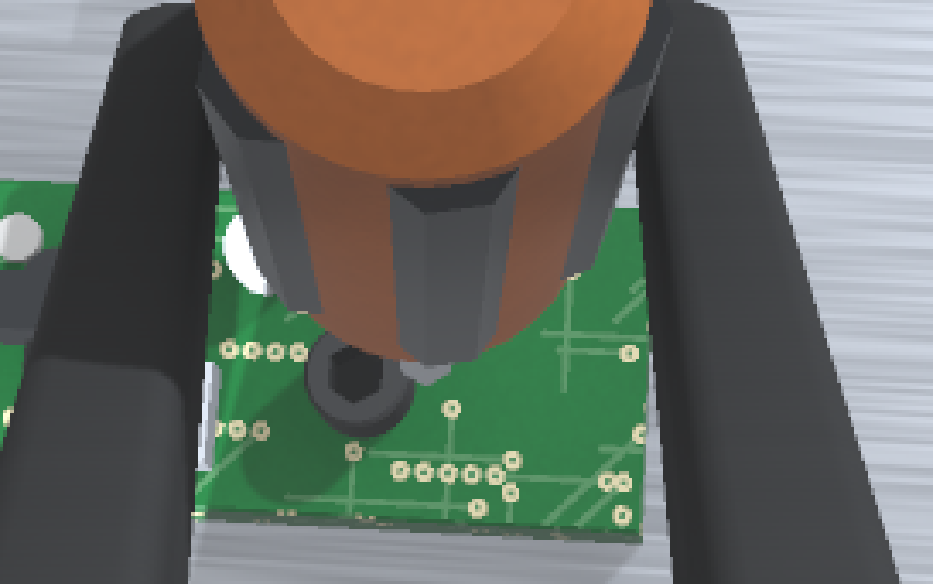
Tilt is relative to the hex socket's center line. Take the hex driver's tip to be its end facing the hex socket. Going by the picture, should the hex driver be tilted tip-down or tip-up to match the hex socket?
tip-down
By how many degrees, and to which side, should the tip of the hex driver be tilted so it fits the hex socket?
5° to the right
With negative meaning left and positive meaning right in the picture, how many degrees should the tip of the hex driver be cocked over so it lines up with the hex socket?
5°
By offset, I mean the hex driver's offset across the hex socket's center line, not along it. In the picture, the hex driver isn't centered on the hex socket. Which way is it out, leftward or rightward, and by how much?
Rightward, 9 mm
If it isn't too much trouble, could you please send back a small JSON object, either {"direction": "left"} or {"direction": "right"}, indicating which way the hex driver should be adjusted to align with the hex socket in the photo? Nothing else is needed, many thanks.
{"direction": "left"}
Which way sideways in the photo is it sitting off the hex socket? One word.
right
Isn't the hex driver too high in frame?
No
